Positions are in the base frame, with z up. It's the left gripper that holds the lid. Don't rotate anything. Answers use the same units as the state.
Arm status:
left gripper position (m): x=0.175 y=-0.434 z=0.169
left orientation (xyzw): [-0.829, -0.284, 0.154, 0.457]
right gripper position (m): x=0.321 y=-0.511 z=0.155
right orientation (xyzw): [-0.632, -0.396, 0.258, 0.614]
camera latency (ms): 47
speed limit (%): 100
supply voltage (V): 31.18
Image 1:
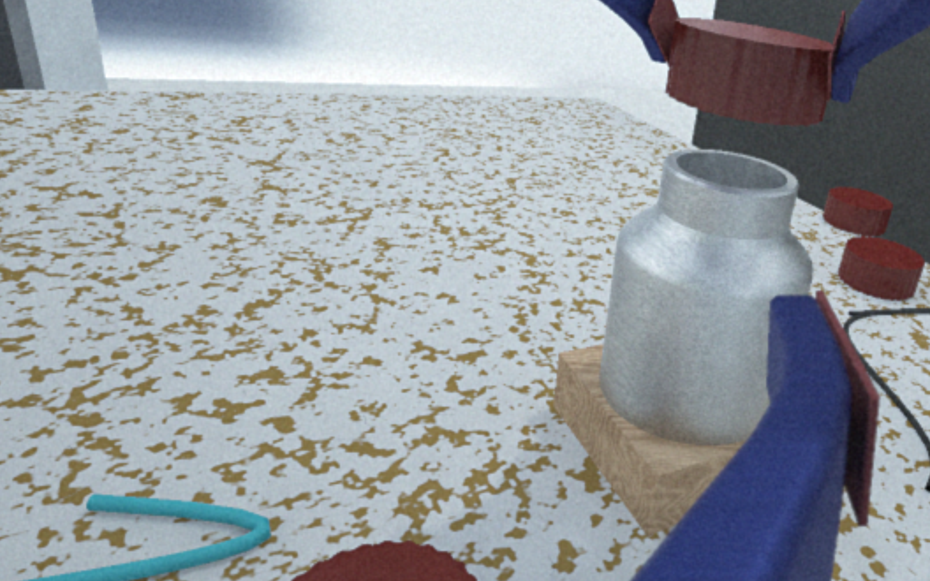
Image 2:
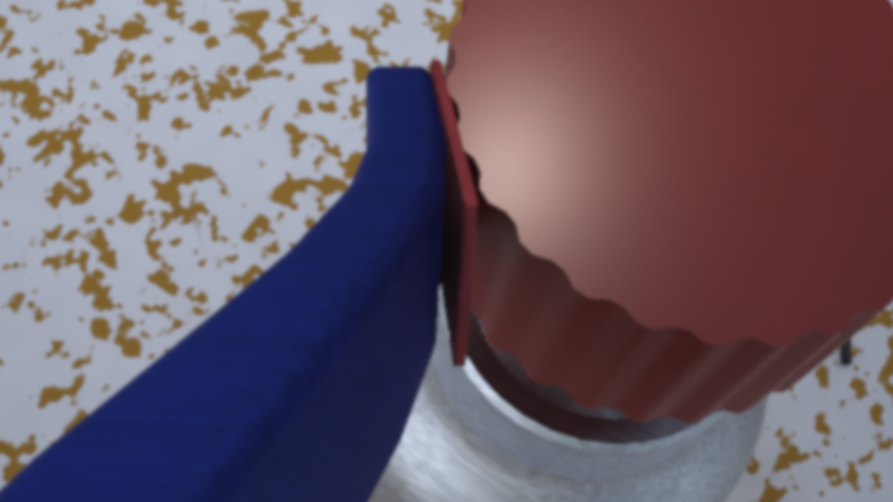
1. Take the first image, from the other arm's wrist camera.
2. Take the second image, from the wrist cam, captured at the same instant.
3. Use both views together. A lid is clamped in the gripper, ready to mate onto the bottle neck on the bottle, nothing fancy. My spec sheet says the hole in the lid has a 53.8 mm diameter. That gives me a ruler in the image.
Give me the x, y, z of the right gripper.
x=0.321 y=-0.511 z=0.155
